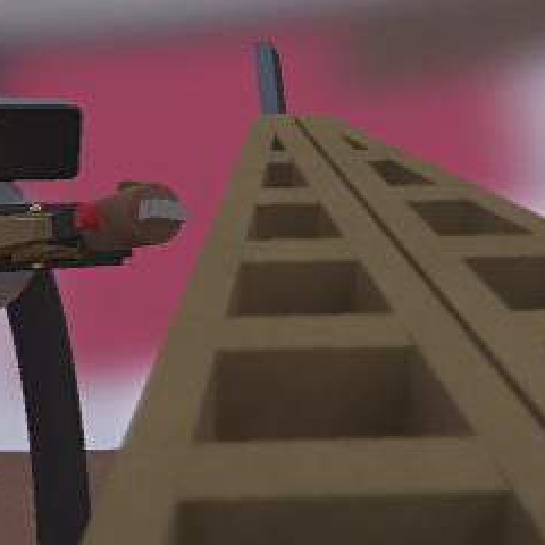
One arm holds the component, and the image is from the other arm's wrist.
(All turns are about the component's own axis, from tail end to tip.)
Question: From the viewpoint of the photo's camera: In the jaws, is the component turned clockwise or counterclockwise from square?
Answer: Clockwise
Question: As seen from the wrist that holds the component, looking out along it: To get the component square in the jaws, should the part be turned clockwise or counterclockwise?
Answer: Clockwise
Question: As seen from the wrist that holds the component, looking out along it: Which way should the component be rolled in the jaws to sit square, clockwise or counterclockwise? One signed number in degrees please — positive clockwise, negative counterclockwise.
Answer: 9
